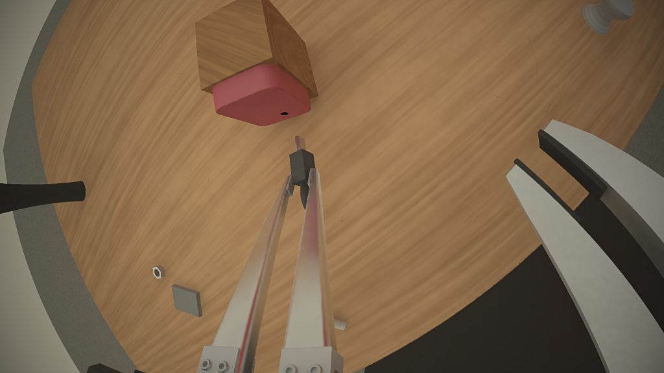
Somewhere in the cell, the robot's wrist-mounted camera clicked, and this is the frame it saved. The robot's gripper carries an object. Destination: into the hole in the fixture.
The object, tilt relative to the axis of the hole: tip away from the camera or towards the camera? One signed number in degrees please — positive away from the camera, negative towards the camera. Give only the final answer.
19.3

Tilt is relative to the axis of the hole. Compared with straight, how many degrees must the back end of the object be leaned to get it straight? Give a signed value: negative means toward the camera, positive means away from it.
+19.3°

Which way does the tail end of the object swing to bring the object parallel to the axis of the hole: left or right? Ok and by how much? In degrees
5.9 degrees right

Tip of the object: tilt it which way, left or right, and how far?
5.9° to the left

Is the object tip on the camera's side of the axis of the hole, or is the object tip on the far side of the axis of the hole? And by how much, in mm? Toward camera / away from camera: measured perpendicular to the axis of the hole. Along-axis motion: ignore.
Can't tell exactly from this view: somewhere between 7.0 mm to the camera's side and 4.0 mm to the far side. I'd look again from closer, or from another side.

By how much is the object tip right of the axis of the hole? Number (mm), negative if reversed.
6.0

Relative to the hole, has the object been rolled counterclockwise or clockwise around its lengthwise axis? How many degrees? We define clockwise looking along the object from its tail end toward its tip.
Can't tell exactly from this view: probably between 16.0 degrees clockwise and 23.0 degrees counterclockwise. A closer look or another angle would help.

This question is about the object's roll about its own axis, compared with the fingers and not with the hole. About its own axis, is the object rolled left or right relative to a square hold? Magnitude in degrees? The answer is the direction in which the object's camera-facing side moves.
Hard to tell from this view: probably between 35.0 degrees left and 4.0 degrees right. I'd look again from closer, or from another side.
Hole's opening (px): (284, 113)
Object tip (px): (299, 138)
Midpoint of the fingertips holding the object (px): (303, 174)
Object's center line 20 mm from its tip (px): (302, 166)
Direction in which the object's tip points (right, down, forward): [-0.15, -0.93, 0.34]
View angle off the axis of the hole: 73.3 degrees
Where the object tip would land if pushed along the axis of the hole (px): (293, 110)
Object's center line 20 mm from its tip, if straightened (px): (306, 168)
